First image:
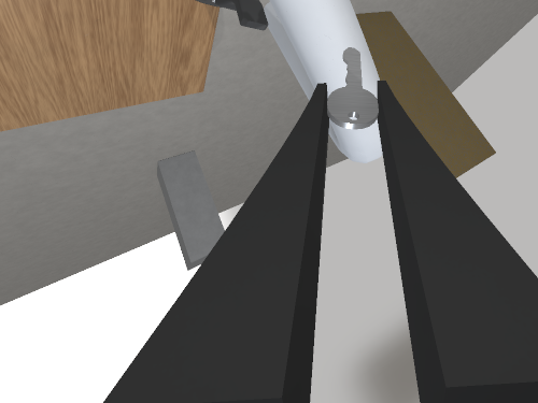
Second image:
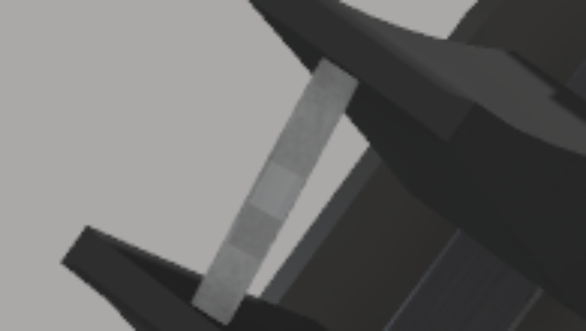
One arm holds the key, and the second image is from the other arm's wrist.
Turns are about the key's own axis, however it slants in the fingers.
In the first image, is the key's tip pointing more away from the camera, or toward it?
Away
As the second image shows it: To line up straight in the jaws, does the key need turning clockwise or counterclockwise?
Clockwise
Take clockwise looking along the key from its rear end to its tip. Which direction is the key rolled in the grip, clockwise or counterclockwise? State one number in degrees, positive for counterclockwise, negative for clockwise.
-8
